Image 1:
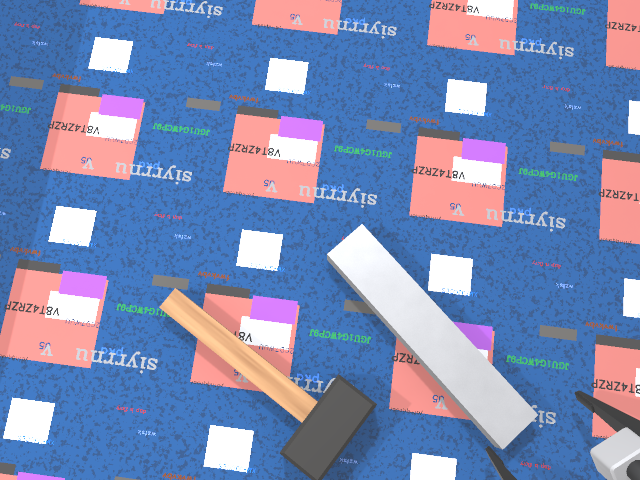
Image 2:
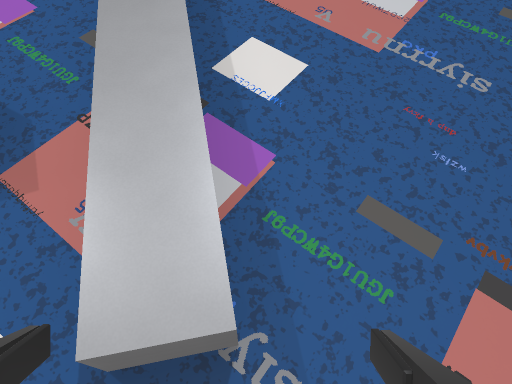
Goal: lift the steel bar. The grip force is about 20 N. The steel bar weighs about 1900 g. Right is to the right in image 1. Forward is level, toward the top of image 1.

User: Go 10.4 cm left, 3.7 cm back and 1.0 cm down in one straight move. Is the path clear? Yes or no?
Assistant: No
